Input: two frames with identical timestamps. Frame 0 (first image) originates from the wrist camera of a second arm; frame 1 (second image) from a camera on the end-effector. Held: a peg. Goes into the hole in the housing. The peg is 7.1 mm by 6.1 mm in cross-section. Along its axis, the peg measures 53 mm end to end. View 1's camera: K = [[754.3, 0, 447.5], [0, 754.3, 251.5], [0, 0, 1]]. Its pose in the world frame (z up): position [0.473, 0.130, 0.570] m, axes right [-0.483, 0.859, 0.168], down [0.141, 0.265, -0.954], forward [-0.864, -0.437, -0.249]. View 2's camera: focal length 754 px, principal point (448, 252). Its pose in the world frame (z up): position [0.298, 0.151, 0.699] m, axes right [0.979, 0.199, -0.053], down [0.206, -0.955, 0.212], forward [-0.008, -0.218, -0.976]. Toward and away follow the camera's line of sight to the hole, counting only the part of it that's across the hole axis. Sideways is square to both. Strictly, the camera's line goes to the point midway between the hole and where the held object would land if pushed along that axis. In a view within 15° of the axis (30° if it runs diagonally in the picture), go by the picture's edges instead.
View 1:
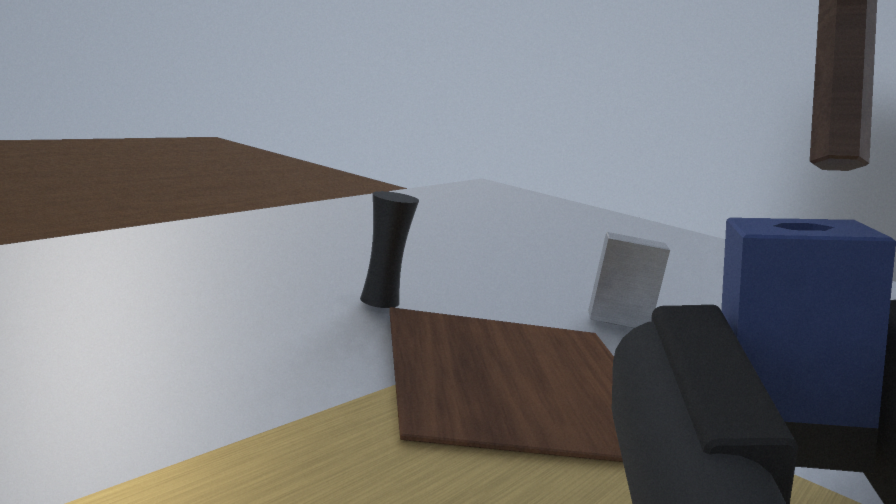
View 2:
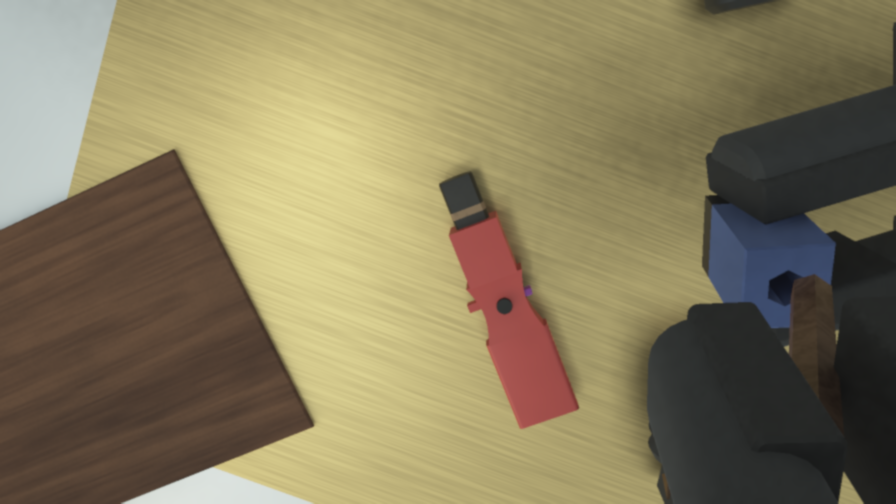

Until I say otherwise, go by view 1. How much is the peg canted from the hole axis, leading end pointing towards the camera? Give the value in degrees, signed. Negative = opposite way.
20

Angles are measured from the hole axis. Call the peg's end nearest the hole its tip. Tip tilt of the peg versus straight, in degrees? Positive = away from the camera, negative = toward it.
-20°

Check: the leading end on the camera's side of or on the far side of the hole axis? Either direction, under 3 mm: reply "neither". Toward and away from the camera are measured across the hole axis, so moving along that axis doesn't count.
neither

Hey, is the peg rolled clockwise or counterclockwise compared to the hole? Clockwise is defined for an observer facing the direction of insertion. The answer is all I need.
clockwise

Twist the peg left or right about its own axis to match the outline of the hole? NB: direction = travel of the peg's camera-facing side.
right

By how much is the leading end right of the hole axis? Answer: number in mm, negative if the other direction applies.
3.7

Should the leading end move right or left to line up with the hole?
left
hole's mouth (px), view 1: (803, 226)
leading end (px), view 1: (839, 164)
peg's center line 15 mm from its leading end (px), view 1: (844, 55)
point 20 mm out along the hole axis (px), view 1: (814, 74)
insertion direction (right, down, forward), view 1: [0.01, 0.98, 0.18]
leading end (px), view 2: (810, 291)
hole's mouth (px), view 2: (786, 288)
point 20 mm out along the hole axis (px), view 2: (827, 341)
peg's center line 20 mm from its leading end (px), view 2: (811, 339)
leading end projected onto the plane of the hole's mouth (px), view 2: (794, 271)
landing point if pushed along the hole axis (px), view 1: (833, 228)

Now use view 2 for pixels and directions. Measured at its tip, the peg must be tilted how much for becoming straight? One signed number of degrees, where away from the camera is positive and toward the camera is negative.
-15°

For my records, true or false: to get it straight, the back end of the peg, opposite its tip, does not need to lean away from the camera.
False

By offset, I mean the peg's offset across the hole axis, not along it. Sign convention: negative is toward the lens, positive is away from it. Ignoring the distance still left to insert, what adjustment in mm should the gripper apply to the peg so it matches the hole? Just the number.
2.1
